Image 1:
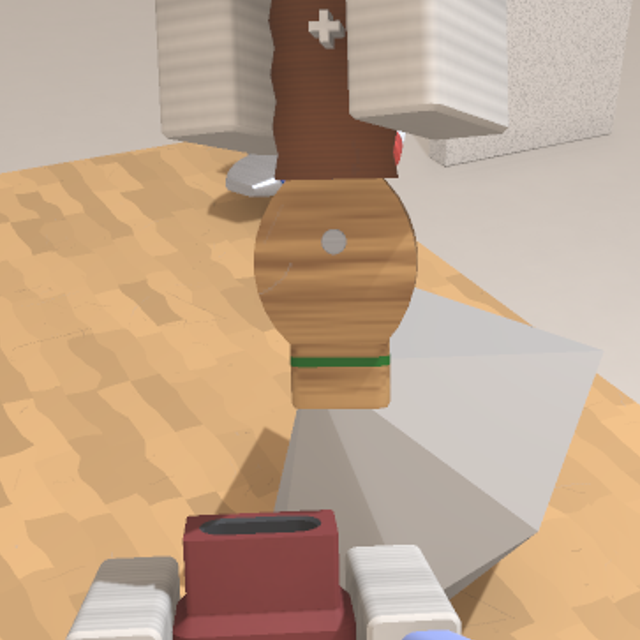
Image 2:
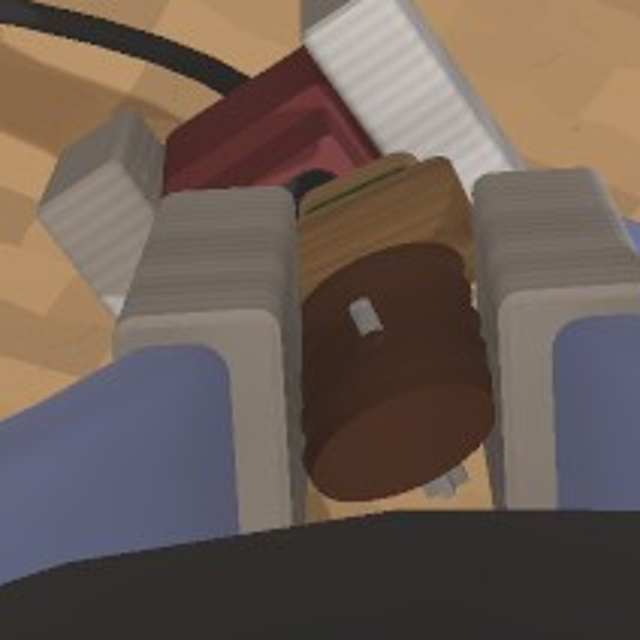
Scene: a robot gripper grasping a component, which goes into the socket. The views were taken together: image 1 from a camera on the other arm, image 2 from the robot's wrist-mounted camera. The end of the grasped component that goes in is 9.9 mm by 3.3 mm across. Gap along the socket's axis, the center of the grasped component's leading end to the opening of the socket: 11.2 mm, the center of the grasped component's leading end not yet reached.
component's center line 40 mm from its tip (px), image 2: (399, 410)
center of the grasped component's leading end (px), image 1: (341, 406)

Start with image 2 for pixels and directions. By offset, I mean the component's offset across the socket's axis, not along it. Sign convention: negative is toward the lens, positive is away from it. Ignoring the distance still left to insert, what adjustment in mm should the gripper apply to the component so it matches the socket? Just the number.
6

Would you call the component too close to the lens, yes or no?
Yes

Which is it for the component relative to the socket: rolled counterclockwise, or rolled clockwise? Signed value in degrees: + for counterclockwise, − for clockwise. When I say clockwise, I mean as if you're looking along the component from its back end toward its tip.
-9

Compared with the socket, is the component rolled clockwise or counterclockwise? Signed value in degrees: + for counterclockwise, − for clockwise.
-9
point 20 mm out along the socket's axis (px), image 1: (252, 325)
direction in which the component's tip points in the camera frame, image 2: [-0.16, -0.21, 0.96]

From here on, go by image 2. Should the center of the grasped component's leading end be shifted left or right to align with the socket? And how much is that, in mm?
left, 6 mm

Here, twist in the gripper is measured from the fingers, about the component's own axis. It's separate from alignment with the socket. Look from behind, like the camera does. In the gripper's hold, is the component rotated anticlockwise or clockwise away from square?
It's rotated anticlockwise by 22 degrees.
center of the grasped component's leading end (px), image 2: (360, 188)
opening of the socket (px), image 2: (282, 222)

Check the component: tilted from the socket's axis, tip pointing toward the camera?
no

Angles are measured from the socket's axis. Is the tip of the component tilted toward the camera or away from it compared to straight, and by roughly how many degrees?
Away from the camera, 2°
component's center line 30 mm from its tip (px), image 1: (333, 96)
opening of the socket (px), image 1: (260, 525)
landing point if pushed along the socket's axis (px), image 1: (343, 513)

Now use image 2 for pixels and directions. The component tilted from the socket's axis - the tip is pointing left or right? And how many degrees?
right, 1°

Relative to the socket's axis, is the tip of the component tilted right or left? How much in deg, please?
right, 1°
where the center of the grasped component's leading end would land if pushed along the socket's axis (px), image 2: (350, 141)

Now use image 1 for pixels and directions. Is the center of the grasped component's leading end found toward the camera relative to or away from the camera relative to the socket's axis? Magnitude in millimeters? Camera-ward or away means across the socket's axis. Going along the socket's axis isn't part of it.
away, 3 mm

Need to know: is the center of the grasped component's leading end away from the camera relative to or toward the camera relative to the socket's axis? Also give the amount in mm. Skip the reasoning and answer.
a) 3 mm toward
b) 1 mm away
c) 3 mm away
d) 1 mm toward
c
